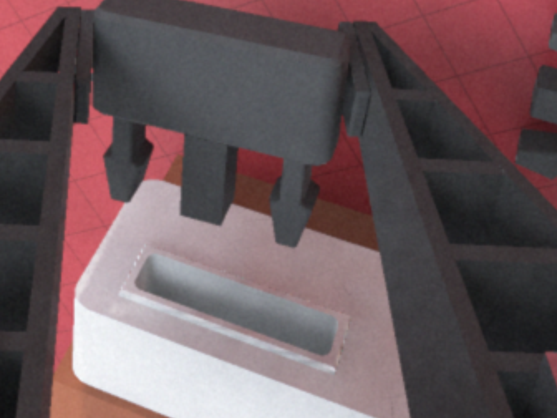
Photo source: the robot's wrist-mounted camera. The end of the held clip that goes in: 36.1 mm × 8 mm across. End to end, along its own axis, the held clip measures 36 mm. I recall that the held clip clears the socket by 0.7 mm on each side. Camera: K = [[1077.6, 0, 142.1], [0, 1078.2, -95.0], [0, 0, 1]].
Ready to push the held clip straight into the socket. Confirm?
No. Tilt the held clip's rear end 2° to the right and 7° toward the viewer, pivoting on its leading end. Move the held clip 6.9 mm to the right and 4.8 mm away from the viewer. Then push it straight in.

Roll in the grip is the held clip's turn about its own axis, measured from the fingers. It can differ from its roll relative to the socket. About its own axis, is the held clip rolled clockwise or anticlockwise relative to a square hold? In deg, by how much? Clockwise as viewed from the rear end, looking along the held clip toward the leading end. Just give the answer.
clockwise, 21°
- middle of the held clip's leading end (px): (207,208)
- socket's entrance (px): (234,302)
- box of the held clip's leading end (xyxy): [109, 172, 306, 248]
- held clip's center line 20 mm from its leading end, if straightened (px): (217,117)
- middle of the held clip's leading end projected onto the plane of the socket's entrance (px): (195,317)
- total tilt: 7°
